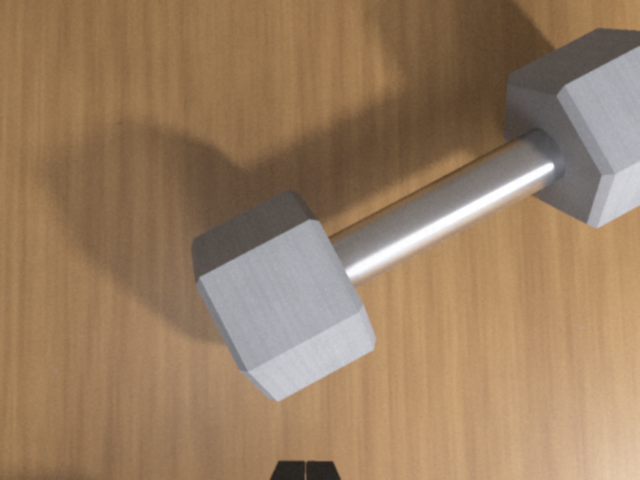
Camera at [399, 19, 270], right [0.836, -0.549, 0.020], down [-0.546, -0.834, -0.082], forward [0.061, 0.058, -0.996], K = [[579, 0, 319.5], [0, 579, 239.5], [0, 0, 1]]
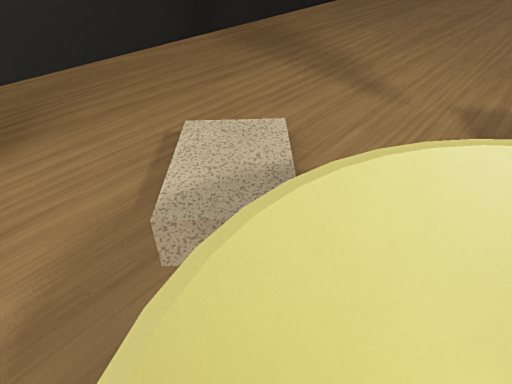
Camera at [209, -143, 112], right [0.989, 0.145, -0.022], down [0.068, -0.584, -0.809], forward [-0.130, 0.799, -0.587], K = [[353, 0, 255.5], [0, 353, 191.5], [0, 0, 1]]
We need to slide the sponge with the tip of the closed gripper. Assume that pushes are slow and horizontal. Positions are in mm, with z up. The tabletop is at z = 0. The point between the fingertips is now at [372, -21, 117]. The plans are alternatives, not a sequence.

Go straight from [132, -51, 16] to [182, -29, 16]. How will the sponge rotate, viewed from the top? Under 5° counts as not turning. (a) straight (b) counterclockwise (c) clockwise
b

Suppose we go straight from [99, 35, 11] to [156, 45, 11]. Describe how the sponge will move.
It slides, and turns clockwise by about 20° (seen from above).

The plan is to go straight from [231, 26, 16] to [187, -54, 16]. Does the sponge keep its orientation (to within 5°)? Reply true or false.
false

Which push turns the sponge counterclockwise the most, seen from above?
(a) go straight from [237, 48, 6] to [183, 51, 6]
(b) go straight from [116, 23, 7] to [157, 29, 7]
(a)
